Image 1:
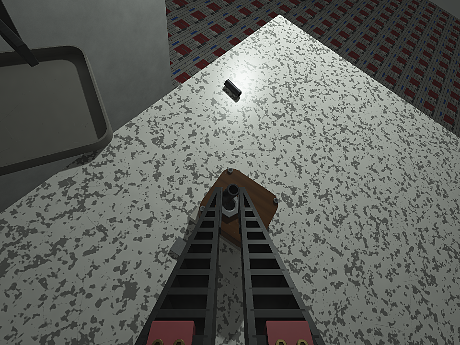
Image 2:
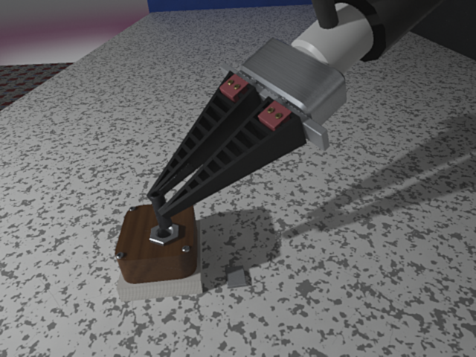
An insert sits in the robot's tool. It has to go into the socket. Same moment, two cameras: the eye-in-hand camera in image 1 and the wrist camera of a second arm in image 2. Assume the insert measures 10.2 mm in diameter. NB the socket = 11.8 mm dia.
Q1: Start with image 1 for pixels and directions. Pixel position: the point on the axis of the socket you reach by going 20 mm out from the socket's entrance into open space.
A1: (233, 198)
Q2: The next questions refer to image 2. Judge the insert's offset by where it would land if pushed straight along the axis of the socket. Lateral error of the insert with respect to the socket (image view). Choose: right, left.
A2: Right
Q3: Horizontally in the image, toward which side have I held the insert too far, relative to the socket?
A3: The right.
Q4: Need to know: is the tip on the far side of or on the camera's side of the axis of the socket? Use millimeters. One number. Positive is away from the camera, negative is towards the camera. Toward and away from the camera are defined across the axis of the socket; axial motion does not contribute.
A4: -7.4
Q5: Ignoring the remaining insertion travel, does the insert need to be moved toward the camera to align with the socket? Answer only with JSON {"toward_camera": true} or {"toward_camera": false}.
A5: {"toward_camera": false}
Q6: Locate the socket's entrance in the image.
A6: (164, 231)
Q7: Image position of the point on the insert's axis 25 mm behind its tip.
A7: (157, 198)
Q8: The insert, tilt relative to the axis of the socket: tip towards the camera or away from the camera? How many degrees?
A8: Towards, 4.9 deg
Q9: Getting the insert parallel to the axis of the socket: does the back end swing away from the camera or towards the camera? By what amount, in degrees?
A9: Towards, 4.9 deg
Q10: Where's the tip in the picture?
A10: (166, 225)
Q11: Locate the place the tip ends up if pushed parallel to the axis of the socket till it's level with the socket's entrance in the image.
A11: (168, 237)
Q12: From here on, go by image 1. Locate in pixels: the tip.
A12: (223, 200)
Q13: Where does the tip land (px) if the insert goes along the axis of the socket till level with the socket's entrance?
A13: (221, 203)
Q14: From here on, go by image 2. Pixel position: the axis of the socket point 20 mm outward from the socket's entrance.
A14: (160, 212)
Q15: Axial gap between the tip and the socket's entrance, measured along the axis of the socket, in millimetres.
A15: 12.6 mm
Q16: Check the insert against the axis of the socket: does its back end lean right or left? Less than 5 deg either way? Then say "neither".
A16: neither
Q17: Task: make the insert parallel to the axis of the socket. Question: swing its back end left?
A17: No
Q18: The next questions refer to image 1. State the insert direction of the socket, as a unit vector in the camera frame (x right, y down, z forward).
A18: [-0.20, 0.39, 0.90]
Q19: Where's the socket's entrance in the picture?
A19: (229, 204)
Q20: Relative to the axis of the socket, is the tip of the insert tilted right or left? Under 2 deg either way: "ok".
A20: Left
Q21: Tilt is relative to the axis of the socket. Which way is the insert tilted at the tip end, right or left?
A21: Left
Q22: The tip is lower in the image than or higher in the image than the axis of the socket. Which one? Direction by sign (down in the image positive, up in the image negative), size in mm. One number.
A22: -0.2
